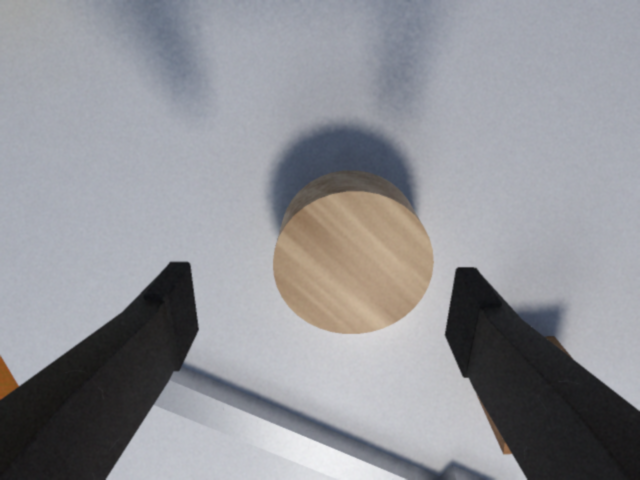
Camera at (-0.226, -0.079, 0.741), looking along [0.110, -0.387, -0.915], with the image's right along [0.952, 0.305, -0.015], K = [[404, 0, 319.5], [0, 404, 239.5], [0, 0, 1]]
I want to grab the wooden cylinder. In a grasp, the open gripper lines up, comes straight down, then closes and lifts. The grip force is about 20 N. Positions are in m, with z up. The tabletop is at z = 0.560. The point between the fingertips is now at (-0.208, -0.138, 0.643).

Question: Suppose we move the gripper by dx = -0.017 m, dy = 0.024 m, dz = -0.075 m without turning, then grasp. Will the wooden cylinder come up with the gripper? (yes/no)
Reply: no

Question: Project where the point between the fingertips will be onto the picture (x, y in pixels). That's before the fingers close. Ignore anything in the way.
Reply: (302, 149)
